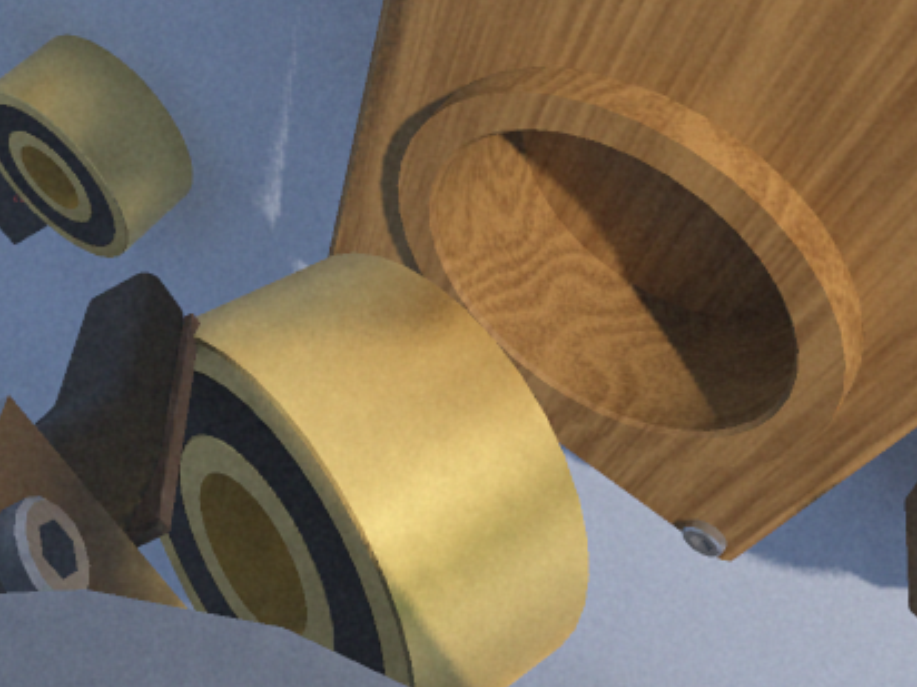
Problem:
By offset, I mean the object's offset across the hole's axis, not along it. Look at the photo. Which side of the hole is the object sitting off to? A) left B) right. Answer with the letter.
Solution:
A
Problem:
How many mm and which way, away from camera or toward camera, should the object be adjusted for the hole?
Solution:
1.9 mm away from the camera.
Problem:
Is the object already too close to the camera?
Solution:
Yes
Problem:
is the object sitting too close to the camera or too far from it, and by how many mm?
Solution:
too close to the camera, 1.9 mm
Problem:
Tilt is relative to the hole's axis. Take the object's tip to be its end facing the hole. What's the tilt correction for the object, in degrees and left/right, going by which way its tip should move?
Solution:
17.3° left
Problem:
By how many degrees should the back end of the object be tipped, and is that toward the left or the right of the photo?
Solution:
17.3°, toward the right.
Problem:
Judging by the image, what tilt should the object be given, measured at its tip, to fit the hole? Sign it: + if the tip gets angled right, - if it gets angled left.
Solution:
-17.3°
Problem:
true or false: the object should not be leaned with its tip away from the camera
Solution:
true
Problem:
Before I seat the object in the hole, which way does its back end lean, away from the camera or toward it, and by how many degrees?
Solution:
Toward the camera, by 9.0 degrees.
